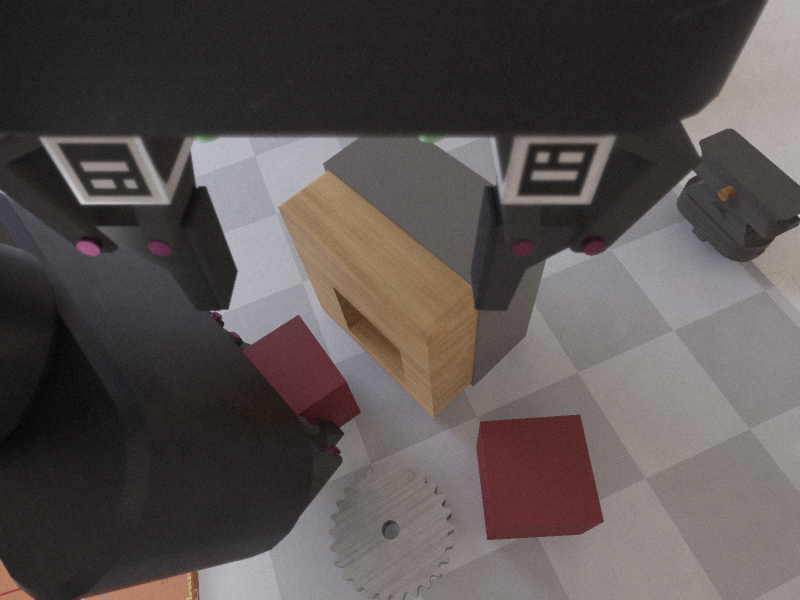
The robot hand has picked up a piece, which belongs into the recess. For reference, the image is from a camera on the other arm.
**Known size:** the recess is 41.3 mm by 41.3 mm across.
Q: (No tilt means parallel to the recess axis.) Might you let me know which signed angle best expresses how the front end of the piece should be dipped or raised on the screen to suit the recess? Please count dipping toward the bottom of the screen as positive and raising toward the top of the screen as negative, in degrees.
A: -7°

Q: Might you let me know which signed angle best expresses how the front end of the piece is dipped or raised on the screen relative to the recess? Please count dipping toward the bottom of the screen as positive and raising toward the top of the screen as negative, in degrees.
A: +7°

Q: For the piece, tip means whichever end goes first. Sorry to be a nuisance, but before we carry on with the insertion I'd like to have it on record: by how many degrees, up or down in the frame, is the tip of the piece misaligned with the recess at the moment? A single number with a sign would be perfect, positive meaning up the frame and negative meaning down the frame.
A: -7°

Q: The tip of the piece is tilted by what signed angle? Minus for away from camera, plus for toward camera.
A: +3°

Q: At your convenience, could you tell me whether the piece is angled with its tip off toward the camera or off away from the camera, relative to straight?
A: Toward

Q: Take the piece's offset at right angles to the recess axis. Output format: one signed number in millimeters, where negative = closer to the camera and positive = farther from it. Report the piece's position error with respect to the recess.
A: 6

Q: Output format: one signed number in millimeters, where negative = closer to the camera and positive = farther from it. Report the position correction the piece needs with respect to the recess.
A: -6

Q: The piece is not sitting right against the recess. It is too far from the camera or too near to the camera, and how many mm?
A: Too far from the camera, by 6 mm.

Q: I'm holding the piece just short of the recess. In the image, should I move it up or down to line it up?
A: down

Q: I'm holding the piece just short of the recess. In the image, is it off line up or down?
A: up
